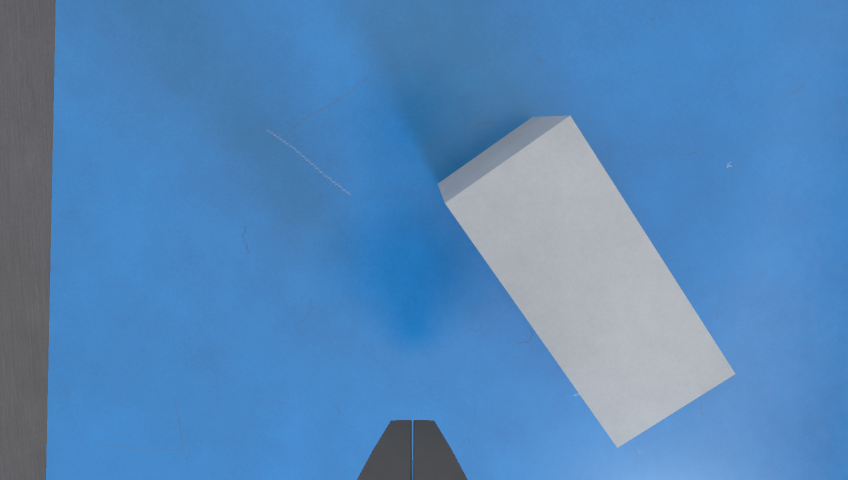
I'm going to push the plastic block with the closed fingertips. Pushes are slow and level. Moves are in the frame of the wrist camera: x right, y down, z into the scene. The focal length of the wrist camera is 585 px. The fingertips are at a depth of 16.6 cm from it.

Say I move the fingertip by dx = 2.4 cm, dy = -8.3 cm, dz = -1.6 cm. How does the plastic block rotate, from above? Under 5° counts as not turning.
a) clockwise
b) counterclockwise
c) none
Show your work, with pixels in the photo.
The push goes from (412, 430) to (505, 127).
In the photo, it goes mostly up.
The center of mass is at (571, 269). Projected to the push's height, it's at (583, 280).
The push's line passes left of the center of mass.
Pushing up, left of the center of mass, turns it clockwise.
Answer: a
